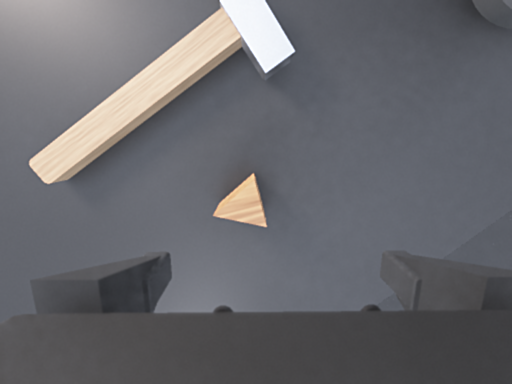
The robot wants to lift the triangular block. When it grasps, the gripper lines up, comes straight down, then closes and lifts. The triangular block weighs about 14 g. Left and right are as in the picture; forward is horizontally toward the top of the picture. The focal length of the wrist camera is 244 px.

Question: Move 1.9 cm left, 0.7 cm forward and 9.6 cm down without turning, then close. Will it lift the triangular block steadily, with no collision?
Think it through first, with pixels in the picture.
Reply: Open fingertips: [185, 198] and [297, 197]
Their height above the table: 1.4 cm
Way in: clear.
The fingers overlap it by 2.2 cm from their tips.
Width at the pads: 3.5 cm
Once gripped, the pads press on it about 15° from head-on.
Weight: about 14 g
Center of mass: [245, 201], 0.3 cm horizontally from the middle of where it's gripped
The pads can hold that.
Answer: Yes
